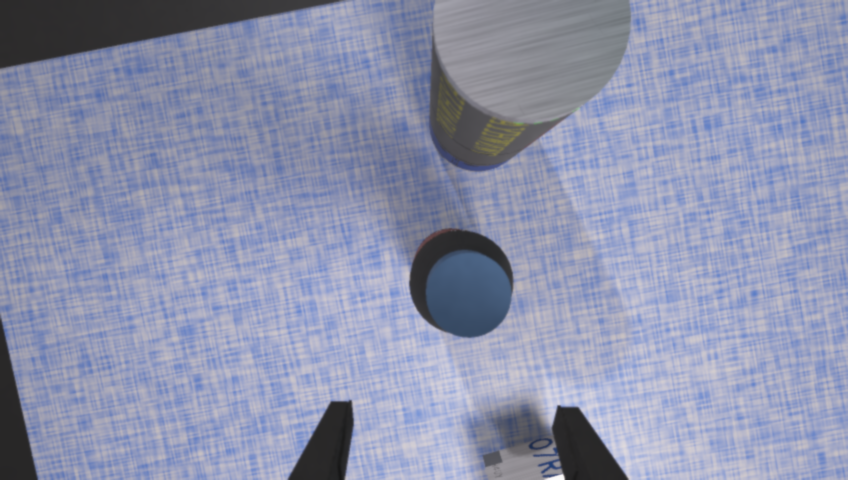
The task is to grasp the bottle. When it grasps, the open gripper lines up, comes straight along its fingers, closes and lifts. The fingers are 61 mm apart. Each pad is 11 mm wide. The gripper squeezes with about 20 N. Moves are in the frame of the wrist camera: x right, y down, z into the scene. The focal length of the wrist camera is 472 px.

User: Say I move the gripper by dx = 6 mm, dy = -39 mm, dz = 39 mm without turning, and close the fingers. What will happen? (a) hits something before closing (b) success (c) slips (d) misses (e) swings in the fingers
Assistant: b

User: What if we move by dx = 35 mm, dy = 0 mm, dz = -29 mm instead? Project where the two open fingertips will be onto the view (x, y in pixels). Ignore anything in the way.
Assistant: [479, 455] and [731, 461]

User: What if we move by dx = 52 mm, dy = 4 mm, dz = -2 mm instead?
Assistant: [524, 425] and [727, 430]

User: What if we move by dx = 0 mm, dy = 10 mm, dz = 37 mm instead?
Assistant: [367, 401] and [527, 404]

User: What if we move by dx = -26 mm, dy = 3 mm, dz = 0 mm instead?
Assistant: [267, 420] and [468, 425]

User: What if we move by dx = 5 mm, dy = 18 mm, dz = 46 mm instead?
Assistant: [381, 414] and [534, 418]

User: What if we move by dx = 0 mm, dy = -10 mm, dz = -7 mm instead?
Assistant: [349, 384] and [560, 389]
